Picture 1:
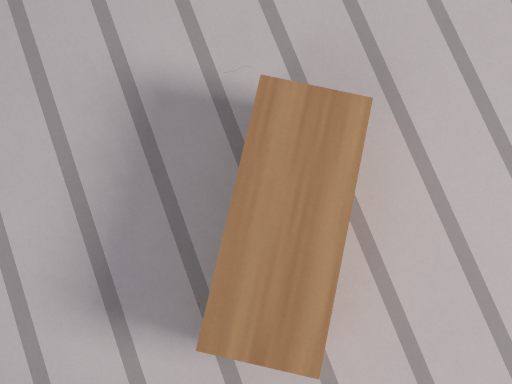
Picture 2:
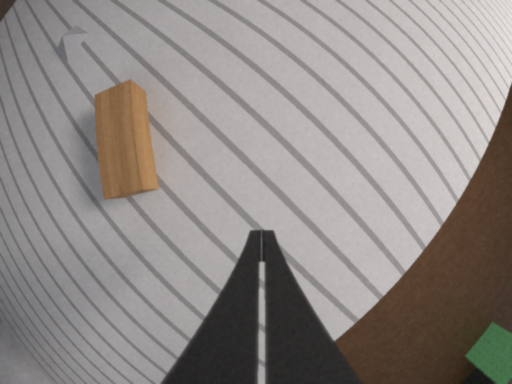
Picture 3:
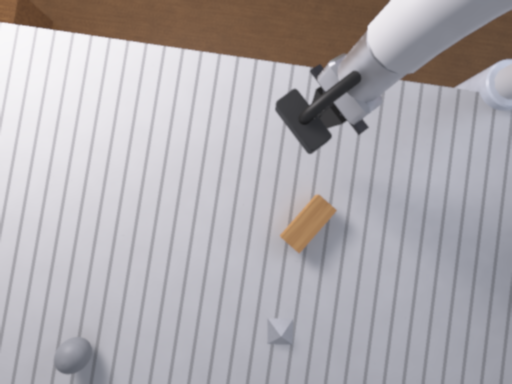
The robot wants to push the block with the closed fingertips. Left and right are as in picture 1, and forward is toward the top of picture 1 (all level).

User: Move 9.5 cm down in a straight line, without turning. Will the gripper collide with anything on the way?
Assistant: Yes.
